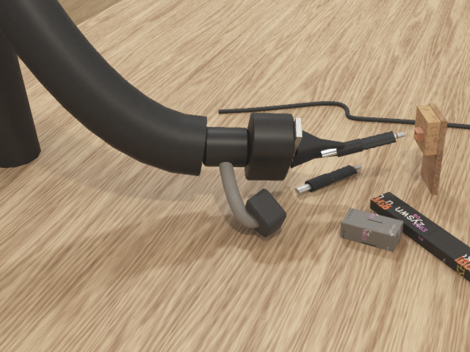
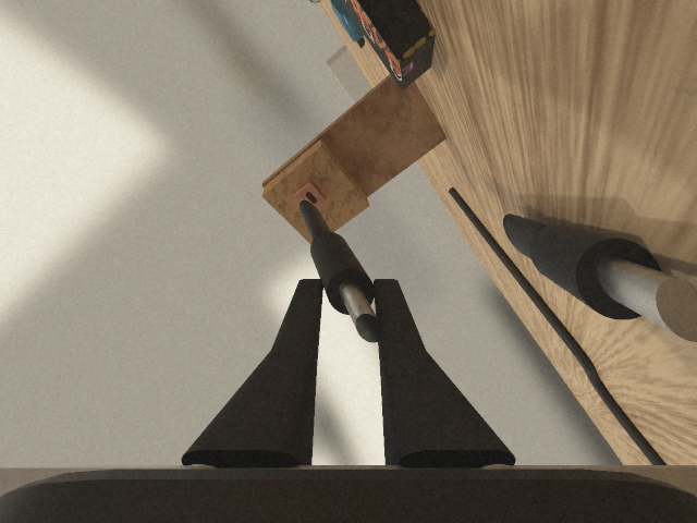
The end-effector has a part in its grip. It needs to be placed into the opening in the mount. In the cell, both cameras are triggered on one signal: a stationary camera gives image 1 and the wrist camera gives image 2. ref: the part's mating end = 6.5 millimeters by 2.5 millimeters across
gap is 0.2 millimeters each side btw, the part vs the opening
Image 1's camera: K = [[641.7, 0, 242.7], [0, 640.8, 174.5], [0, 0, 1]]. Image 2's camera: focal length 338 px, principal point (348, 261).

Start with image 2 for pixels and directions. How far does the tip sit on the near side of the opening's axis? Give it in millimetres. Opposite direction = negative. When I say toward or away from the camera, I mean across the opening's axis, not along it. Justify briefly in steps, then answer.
Image 2: tip at (308, 209), opening at (311, 197)
Image 1: tip at (404, 134), opening at (415, 134)
Let g be the gap along the axis, d the offset away from image 2's camera, and s the offset to the right in image 2
s ≈ -1.2 mm
In image 2 it looks 5.2 mm out along the axis: 0.4 g + 0.92 d + 0.01 s = 5.2
In image 1 it looks 11.3 mm out along the axis: 0.96 g + 0.09 d + 0.27 s = 11.3
Solving: g = 12.1 mm, d = 0.4 mm
=> -0.4

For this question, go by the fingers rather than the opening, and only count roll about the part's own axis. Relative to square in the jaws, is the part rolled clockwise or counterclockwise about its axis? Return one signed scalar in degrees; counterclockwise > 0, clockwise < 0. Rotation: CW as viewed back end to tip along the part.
29

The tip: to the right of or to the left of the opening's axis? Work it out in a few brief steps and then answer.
Tip at (308, 209), opening at (311, 197)
Gap along the axis ≈ 12.1 mm
Pushed straight in, it lands at (308, 198)
Its miss has a component of 2.6 px left
Scale that way ≈ 2.13 px/mm
Offset = 2.6 / 2.13 = 1.2 mm
=> left

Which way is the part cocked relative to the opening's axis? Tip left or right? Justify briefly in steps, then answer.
Tip at (308, 209)
50 mm back along its center line: (333, 258)
If it were straight, that would be at (307, 277)
The difference has a component of 25.8 px right
At about 3.14 px/mm, that's 25.8 / 3.14 = 8.2 mm
Its back end leans asin(8.2 / 50) = 9° that way, so its tip points left
=> left

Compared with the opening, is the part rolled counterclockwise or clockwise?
clockwise

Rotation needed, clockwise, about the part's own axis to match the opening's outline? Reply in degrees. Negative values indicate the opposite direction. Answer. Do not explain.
-10

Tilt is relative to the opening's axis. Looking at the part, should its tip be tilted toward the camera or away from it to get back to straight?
toward

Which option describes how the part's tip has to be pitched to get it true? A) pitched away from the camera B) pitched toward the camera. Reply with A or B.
B
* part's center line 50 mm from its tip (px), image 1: (356, 146)
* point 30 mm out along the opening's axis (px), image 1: (386, 136)
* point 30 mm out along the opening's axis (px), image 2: (311, 228)
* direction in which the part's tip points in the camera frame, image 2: [-0.26, -0.44, 0.86]
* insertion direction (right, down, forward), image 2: [-0.09, -0.56, 0.82]
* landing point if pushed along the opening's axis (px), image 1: (416, 133)
